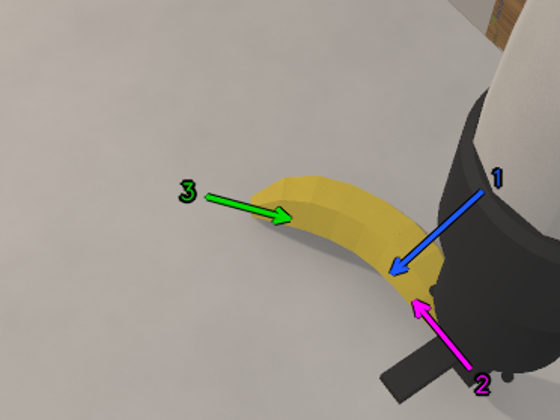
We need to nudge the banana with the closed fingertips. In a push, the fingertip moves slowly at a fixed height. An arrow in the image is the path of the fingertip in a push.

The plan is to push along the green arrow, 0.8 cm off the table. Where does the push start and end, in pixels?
From (207, 196) to (288, 218)

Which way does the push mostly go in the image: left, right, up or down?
right

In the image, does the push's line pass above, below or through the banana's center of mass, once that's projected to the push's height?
Through it

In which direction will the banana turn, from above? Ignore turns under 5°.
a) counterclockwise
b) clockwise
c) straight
c
